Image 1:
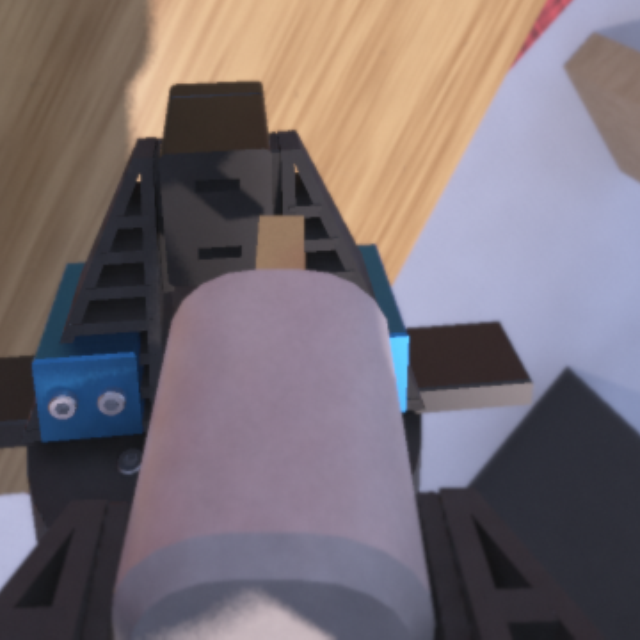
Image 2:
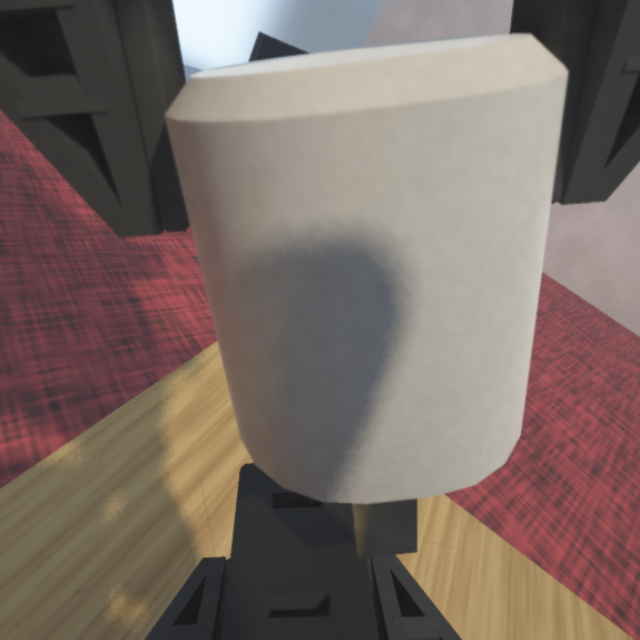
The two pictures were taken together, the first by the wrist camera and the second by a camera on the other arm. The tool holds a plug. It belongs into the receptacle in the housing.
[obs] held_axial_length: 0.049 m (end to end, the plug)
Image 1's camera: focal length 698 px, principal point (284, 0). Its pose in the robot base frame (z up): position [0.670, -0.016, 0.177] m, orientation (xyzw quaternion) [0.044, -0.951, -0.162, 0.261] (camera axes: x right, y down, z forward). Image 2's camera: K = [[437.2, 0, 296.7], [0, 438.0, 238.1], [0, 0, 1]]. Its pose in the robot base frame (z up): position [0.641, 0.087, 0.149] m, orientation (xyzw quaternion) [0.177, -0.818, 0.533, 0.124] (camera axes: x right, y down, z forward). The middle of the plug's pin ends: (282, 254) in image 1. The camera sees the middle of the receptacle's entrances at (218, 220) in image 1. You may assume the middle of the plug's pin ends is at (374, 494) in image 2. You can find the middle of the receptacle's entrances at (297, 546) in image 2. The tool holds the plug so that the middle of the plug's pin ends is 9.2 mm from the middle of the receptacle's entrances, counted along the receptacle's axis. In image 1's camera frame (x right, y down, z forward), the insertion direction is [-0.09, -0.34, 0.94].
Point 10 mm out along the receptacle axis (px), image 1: (218, 263)
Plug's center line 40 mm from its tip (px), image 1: (275, 550)
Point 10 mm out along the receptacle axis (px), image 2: (296, 494)
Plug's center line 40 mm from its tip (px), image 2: (354, 173)
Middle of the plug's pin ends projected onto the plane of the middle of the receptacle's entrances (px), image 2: (370, 542)
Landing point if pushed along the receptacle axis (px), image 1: (277, 215)
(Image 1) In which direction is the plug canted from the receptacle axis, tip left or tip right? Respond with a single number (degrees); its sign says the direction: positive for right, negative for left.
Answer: 6
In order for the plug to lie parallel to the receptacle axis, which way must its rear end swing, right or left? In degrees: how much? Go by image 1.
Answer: Right, 6°
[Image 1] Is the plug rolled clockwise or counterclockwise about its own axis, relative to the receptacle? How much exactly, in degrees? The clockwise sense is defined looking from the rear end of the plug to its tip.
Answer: Counterclockwise, 1°
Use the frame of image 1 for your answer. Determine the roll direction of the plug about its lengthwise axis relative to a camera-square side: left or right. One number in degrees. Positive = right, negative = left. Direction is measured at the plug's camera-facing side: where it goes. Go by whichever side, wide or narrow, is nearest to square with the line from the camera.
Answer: -2
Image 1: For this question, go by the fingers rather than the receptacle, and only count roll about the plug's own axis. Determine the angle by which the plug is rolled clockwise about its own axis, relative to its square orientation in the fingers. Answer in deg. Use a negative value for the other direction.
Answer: -1
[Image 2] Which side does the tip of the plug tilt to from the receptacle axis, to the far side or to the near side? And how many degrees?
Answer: Far side, 1°
